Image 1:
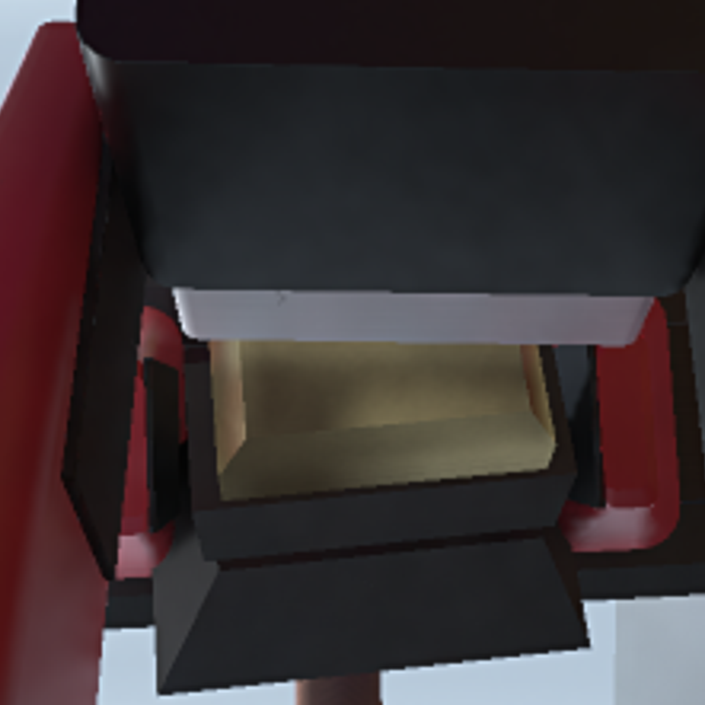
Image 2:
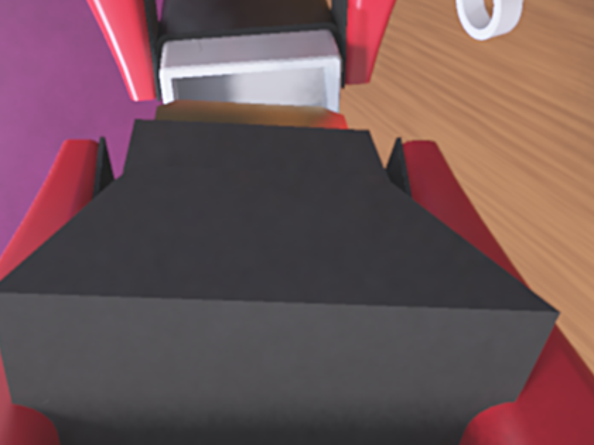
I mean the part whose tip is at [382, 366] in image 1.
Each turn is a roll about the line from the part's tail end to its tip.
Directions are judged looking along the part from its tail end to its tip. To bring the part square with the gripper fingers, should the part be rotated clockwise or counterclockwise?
counterclockwise
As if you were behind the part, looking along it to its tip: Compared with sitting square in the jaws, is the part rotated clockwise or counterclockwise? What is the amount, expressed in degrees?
3 deg clockwise
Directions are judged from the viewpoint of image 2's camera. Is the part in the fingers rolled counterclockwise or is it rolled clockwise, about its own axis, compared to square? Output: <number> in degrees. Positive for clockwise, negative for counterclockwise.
3
